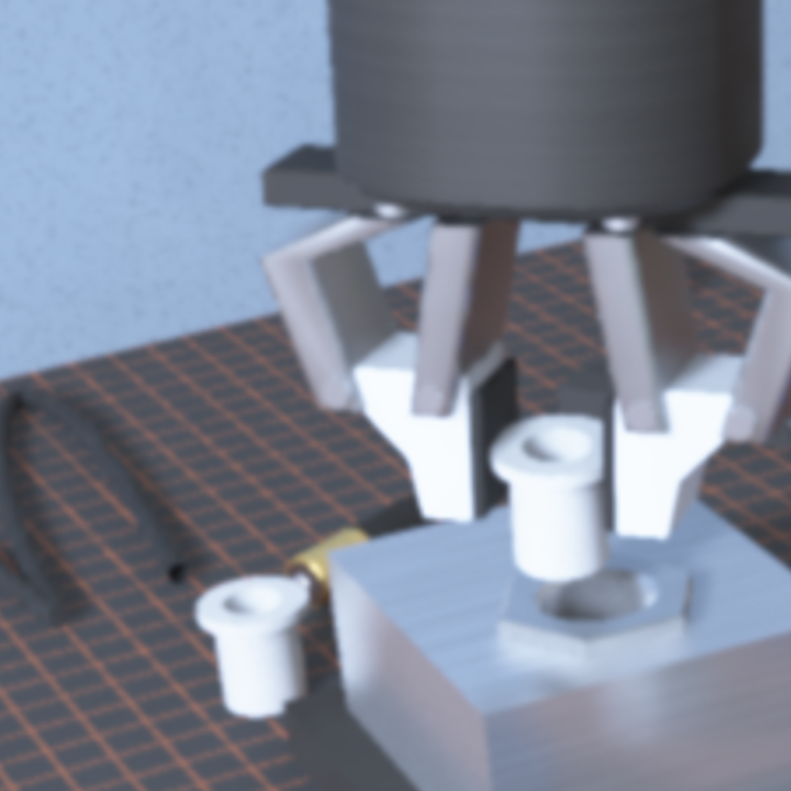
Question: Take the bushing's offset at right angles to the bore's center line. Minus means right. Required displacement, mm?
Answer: -4.6 mm
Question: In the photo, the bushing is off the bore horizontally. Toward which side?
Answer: The left side
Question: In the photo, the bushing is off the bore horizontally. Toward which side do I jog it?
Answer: The right side
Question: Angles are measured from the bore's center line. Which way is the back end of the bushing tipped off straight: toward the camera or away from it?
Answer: The back end is tipped toward the camera.
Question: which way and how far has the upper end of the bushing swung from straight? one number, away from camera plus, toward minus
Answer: -5°
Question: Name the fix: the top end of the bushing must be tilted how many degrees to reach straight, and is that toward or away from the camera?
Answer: 5 degrees away from the camera
